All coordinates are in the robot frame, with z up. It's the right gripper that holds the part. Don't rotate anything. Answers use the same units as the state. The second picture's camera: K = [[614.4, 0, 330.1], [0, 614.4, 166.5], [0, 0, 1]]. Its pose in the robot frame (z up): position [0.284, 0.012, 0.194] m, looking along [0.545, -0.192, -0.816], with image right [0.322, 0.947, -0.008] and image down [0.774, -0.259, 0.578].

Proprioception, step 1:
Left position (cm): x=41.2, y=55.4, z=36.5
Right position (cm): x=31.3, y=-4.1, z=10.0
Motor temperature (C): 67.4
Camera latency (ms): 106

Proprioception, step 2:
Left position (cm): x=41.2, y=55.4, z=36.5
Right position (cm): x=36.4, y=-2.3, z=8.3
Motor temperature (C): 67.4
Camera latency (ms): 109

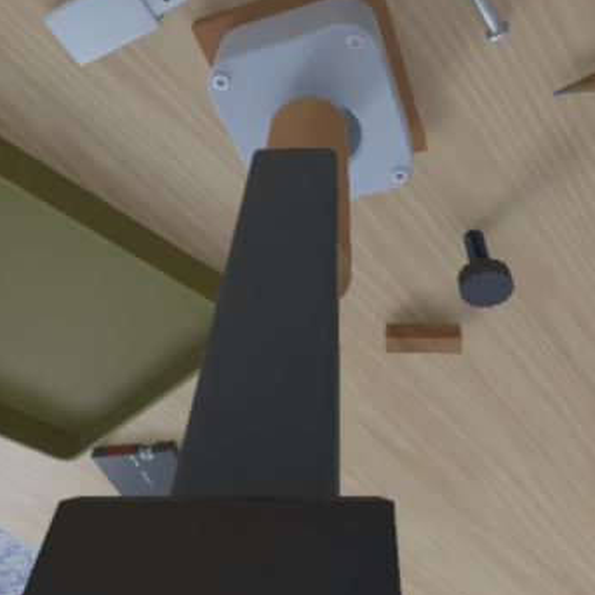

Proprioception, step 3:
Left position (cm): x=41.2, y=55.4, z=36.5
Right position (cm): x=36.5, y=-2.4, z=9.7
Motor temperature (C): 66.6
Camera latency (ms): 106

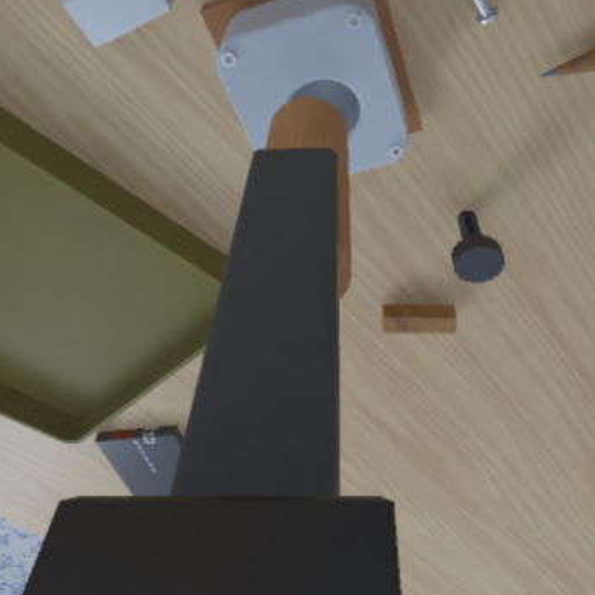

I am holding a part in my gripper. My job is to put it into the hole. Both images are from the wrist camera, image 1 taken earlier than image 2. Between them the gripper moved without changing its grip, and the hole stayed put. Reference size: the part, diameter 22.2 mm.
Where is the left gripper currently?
x=41.2, y=55.4, z=36.5
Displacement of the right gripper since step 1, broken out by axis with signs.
x=5.2, y=1.7, z=-0.3
